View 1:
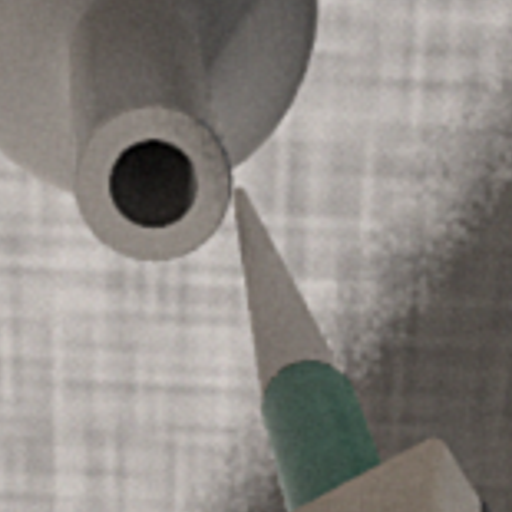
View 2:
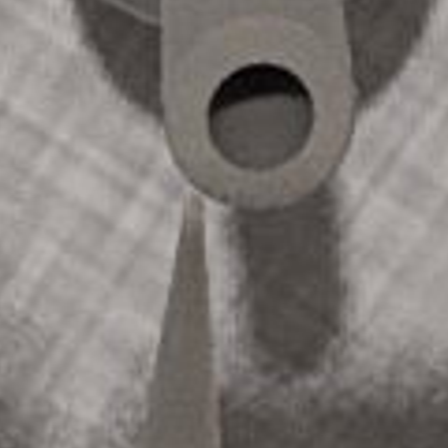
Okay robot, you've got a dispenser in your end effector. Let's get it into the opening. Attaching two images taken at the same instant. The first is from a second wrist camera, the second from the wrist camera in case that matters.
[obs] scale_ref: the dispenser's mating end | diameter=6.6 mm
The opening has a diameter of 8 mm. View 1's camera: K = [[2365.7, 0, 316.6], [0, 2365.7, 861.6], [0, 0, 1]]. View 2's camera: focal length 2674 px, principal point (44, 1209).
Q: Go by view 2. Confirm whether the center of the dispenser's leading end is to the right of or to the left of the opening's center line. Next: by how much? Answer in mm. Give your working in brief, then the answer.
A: Tip at (194, 200), opening at (260, 117)
Gap along the axis ≈ 0.2 mm
Pushed straight in, it lands at (194, 199)
Its miss has a component of 71.3 px to the left
Scale that way ≈ 13.4 px/mm
Offset = 71.3 / 13.4 = 5.3 mm
Final answer: left, 5.3 mm

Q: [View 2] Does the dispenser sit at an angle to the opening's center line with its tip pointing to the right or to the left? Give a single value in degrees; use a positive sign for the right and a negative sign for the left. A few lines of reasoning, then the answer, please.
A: Tip at (194, 200)
30 mm back along its center line: (183, 385)
If it were straight, that would be at (201, 383)
The difference has a component of 17.7 px to the left
At about 14.83 px/mm, that's 17.7 / 14.83 = 1.2 mm
Its rear end leans asin(1.2 / 30) = 2° that way, so its tip points to the right
Final answer: 2

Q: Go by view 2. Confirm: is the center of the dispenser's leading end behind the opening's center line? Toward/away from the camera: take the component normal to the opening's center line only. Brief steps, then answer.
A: View 2: tip at (194, 200), opening at (260, 117)
View 1: tip at (239, 193), opening at (153, 184)
Let g be the gap along the axis, d the offset away from view 2's camera, and s the offset to the right in view 2
s ≈ -5.3 mm
In view 2 it looks 5.2 mm out along the axis: 0.36 g + 0.93 d + 0.03 s = 5.2
In view 1 it looks 1.9 mm out along the axis: 0.25 g - 0.47 d - 0.85 s = 1.9
Solving: g = 0.2 mm, d = 5.7 mm
Final answer: yes

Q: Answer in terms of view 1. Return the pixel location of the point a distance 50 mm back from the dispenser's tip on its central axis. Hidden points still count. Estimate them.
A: (304, 394)

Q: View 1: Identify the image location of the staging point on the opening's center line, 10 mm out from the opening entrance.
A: (158, 214)

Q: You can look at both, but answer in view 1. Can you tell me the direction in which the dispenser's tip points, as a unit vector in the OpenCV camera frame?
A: [-0.12, -0.53, 0.84]

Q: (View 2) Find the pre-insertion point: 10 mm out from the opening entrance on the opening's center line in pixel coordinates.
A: (265, 172)

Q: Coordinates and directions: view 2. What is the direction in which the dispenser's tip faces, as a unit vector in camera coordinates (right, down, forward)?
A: [0.06, -0.69, 0.72]

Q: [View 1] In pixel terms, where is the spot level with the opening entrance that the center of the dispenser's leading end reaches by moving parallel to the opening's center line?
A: (238, 193)

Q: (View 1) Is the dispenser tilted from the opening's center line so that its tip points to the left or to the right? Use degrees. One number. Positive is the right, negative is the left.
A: -1

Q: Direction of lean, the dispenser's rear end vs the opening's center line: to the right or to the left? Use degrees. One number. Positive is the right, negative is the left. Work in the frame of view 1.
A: 1

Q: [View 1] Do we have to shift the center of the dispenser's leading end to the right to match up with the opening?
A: no
